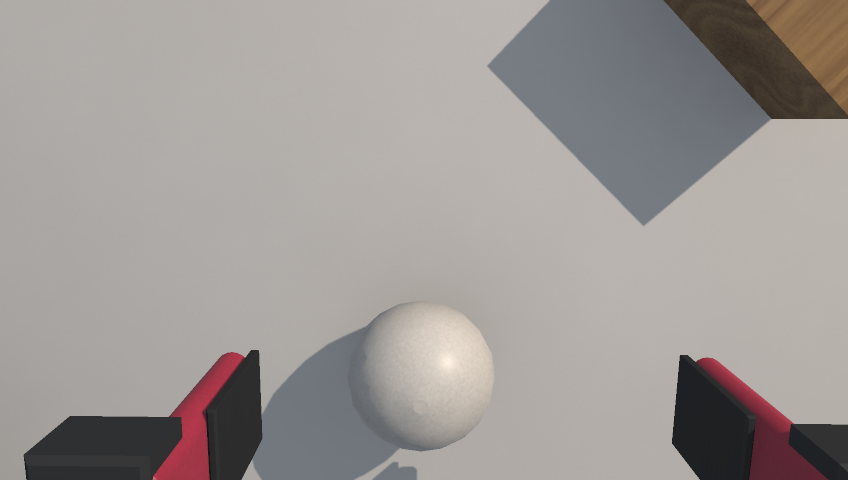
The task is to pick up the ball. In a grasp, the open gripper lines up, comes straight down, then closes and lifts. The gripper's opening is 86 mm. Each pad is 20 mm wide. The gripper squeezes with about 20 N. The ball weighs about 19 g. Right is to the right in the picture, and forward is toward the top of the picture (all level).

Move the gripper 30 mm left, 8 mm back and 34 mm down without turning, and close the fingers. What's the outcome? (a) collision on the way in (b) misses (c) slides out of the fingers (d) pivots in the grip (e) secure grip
e
